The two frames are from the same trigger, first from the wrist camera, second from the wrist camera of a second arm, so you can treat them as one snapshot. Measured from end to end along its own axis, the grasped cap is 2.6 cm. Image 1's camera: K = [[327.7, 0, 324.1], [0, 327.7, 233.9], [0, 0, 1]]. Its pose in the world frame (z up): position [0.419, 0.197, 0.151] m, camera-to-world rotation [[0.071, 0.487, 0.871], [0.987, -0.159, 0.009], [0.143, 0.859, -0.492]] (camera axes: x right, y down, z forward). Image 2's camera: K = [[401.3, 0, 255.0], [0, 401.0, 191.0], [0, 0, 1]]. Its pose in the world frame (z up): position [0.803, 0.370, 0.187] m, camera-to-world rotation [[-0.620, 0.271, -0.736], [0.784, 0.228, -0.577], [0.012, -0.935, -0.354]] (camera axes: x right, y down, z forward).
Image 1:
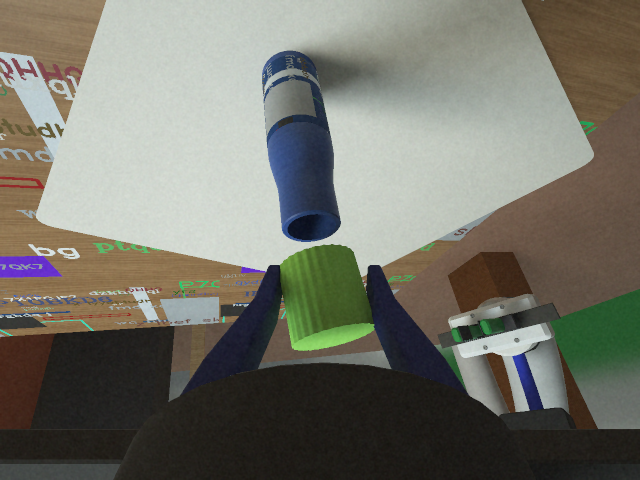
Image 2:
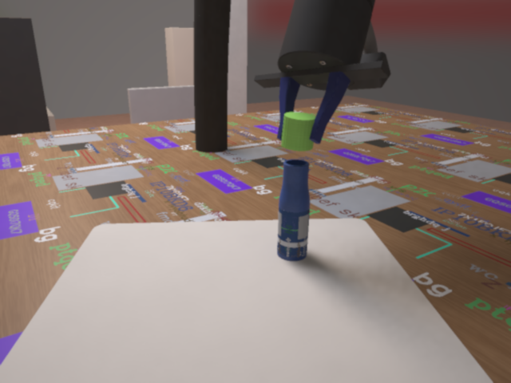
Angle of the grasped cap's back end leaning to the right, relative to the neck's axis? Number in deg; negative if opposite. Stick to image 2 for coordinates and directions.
3.7
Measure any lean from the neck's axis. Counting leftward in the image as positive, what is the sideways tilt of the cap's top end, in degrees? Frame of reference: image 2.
-3.7°
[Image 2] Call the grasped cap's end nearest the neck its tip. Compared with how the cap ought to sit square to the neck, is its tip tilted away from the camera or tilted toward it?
Away from the camera
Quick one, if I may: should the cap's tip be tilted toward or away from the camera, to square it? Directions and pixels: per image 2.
Toward
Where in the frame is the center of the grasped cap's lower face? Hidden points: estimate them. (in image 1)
(316, 263)
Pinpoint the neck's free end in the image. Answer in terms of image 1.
(311, 227)
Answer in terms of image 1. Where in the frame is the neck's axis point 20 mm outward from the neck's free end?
(319, 278)
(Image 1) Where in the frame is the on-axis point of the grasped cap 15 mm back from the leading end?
(326, 304)
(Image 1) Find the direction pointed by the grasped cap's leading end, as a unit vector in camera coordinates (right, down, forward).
[-0.23, -0.85, 0.48]
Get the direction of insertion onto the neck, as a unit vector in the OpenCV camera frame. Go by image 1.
[-0.14, -0.86, 0.49]
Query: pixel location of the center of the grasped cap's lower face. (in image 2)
(297, 146)
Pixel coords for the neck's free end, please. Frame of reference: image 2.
(296, 162)
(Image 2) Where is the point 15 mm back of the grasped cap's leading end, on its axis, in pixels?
(299, 128)
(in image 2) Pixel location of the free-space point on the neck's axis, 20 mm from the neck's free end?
(297, 139)
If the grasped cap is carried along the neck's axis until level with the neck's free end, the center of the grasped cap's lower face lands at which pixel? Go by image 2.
(296, 162)
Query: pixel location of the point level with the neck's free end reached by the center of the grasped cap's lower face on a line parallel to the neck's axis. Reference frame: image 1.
(311, 228)
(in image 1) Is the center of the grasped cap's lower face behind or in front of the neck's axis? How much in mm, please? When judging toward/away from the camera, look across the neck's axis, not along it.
0.2 mm behind
